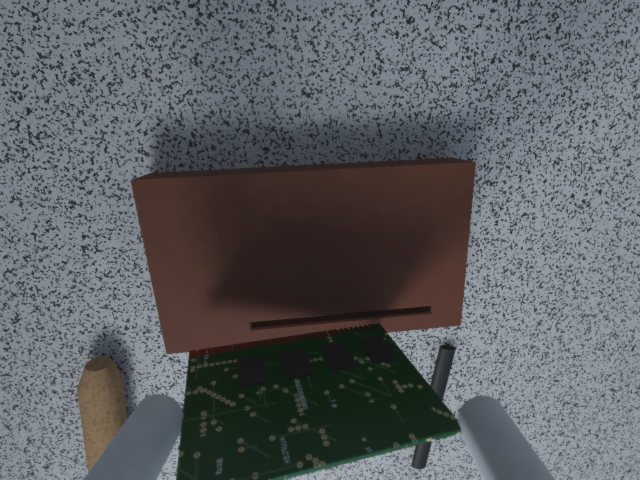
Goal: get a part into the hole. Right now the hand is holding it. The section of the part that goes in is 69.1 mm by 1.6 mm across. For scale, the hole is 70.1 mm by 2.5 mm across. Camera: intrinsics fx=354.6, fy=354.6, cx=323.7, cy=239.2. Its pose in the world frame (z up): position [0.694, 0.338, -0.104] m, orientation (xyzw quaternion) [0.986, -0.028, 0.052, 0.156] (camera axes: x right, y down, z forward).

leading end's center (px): (291, 337)
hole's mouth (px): (343, 317)
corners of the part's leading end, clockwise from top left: (193, 349), (375, 322), (375, 326), (193, 353)
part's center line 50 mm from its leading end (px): (333, 457)
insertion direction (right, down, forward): [-0.11, -0.30, 0.95]
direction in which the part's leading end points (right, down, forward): [-0.28, -0.31, 0.91]
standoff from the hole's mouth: 7.1 mm
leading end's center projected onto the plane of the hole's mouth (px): (290, 326)
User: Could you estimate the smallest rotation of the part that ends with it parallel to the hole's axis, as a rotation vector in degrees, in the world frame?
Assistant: [-2, -10, 0]
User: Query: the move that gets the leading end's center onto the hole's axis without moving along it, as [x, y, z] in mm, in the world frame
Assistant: [20.3, 1.9, 0.0]
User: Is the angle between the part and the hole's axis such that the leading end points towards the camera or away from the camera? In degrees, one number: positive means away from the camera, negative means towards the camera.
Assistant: -3
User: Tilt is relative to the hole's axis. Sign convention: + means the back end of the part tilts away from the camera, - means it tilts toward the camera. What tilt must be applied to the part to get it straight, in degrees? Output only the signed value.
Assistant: -3
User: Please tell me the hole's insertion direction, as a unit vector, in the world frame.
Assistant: [0.00, 0.00, -1.00]
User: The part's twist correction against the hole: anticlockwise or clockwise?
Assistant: The twist correction is anticlockwise.
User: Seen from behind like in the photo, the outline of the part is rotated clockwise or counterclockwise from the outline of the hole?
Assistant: clockwise
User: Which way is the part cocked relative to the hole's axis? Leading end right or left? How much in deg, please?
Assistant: left, 10 deg
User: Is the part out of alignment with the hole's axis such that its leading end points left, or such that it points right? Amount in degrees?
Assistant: left, 10 deg
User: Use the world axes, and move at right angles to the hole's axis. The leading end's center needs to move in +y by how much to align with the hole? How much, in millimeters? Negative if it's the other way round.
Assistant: 1.9
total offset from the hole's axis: 20.4 mm
